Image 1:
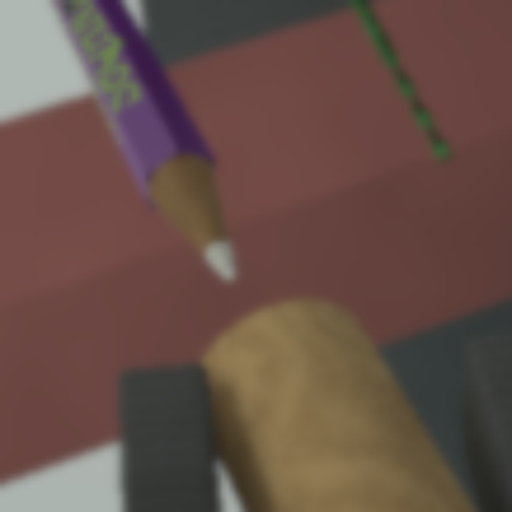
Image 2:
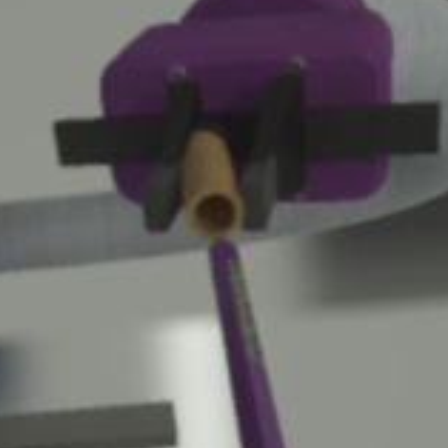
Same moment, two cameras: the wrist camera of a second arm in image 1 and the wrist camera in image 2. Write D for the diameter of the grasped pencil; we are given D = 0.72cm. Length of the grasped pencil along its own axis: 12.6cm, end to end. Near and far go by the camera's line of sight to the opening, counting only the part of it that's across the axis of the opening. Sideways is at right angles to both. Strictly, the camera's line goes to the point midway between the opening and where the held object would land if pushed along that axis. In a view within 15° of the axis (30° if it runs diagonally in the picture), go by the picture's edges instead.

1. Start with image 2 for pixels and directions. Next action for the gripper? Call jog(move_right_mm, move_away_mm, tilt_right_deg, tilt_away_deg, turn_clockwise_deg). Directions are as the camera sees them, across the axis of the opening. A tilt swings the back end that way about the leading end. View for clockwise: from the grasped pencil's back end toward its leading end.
jog(0.0, 0.0, 0, 0, 0)
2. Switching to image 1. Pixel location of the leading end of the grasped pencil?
(231, 276)
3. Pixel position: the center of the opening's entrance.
(279, 368)
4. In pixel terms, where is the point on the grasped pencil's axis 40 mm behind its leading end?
(100, 27)
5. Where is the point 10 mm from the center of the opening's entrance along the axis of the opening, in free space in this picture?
(233, 281)
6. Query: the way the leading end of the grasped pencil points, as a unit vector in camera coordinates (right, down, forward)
[0.27, 0.47, -0.84]
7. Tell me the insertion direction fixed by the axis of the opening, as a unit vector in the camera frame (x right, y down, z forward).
[0.27, 0.47, -0.84]
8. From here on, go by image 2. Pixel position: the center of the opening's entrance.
(214, 214)
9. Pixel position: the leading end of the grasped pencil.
(218, 232)
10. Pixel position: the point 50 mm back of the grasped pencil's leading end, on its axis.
(240, 340)
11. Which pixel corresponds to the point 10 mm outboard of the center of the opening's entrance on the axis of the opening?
(218, 231)
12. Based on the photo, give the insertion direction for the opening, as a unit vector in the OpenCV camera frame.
[0.00, -0.53, 0.85]
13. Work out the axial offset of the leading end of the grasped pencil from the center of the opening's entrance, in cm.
1.06 cm
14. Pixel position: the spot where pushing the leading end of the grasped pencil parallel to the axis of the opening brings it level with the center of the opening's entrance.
(214, 214)
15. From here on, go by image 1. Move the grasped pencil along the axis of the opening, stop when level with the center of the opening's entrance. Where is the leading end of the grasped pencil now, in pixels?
(279, 368)
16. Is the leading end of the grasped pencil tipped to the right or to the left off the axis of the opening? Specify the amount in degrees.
0°
